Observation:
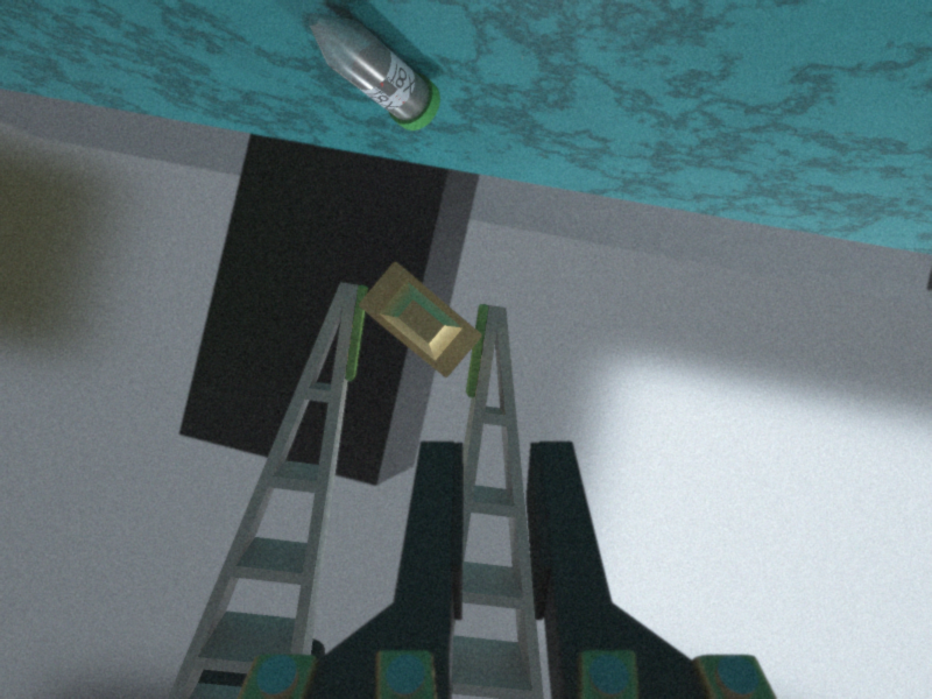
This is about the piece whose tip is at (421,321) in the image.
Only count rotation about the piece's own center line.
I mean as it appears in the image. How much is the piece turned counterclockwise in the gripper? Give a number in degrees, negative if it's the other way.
-32
